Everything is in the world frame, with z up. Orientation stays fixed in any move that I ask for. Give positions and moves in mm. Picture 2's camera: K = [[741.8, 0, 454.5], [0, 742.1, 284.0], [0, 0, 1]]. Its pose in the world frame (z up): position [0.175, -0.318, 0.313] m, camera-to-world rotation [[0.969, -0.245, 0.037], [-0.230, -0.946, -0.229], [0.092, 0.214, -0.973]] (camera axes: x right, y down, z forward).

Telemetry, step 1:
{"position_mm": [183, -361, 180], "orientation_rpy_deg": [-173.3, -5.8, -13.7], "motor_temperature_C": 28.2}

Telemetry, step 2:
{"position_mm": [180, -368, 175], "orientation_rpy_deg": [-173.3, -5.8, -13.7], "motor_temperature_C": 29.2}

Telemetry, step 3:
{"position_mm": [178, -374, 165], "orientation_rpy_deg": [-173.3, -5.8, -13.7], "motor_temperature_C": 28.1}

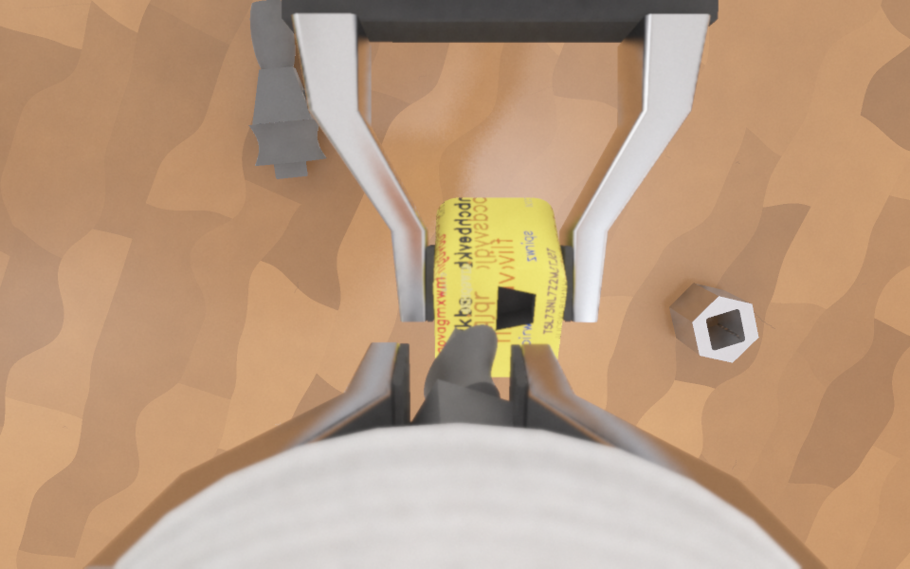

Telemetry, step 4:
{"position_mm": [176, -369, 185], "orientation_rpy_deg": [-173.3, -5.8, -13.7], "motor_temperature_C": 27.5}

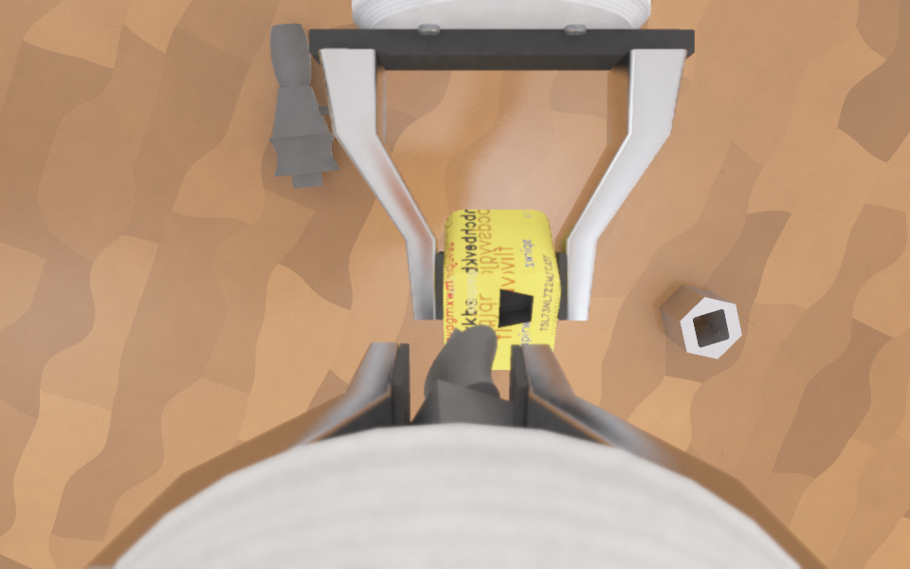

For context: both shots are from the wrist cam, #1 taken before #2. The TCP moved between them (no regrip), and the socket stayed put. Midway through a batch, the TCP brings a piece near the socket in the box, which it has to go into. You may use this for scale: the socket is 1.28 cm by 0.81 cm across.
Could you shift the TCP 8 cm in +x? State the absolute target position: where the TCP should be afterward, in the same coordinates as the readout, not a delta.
[256, -369, 185]
